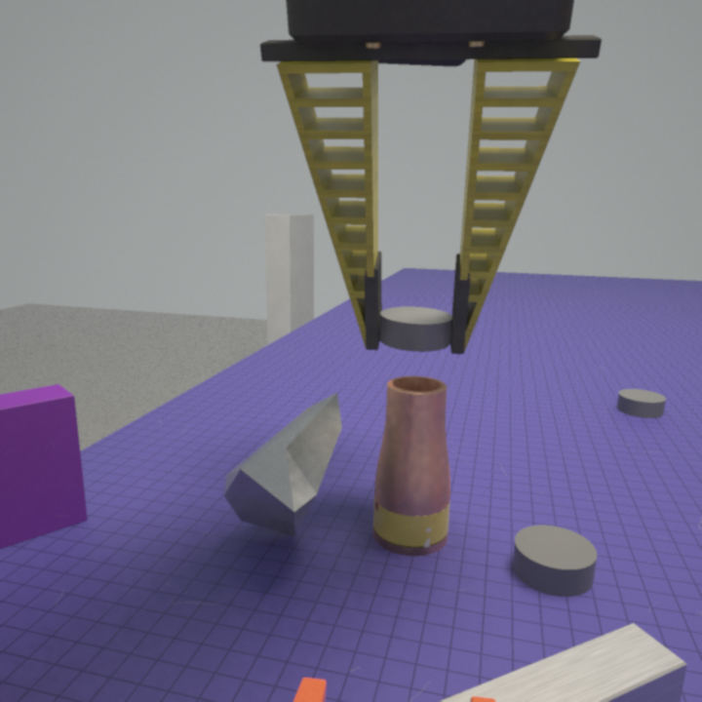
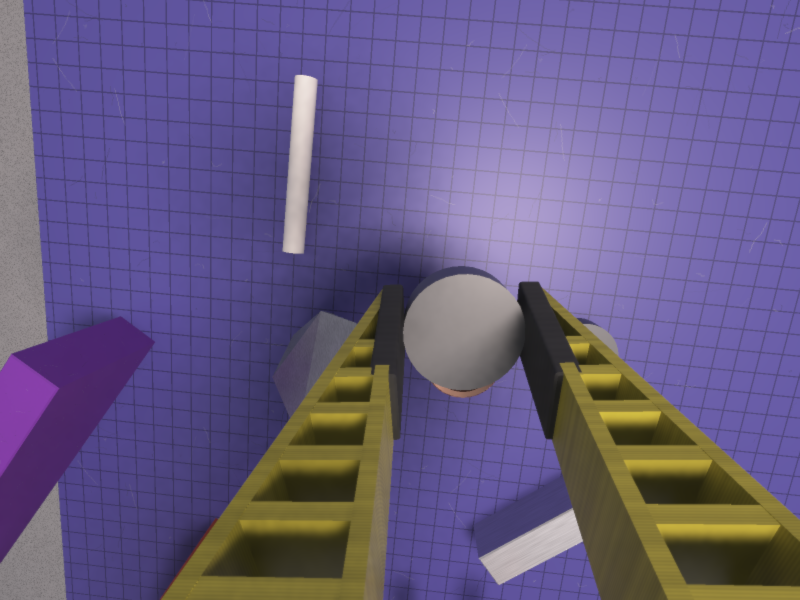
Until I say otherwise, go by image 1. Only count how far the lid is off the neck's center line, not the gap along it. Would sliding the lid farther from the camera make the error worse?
Yes
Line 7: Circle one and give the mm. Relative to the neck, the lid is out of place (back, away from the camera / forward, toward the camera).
Back, away from the camera, 17.8 mm
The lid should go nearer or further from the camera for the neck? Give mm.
Nearer, 17.8 mm.
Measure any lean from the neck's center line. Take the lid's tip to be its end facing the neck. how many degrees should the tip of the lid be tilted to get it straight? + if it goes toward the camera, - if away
+3°
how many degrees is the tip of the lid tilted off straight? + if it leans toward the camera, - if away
-3°
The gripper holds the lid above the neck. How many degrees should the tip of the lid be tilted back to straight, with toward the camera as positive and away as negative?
+3°
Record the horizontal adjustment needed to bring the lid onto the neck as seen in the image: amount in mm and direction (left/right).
1.8 mm right
